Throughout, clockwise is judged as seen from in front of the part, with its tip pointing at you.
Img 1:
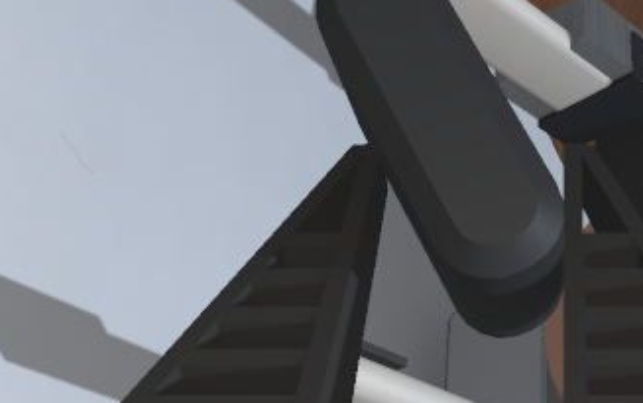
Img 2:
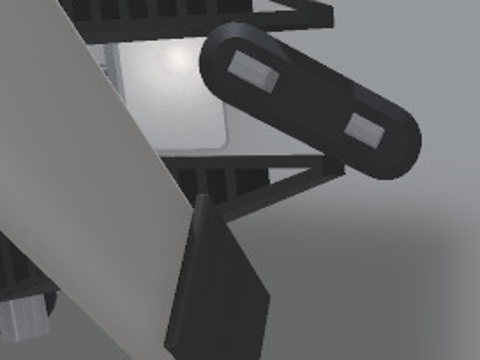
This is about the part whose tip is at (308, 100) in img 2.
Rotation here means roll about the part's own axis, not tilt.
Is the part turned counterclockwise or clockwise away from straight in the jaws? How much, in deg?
clockwise, 29°
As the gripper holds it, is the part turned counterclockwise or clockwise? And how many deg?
clockwise, 29°
